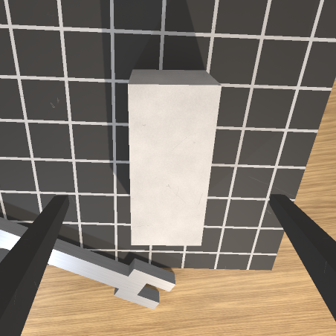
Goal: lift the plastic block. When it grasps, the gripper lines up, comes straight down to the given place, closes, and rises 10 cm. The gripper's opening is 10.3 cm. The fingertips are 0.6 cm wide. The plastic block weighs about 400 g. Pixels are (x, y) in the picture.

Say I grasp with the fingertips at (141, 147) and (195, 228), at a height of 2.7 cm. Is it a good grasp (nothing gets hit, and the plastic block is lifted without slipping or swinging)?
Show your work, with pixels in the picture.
Way in: a finger hits the plastic block at (134, 159).
Answer: No
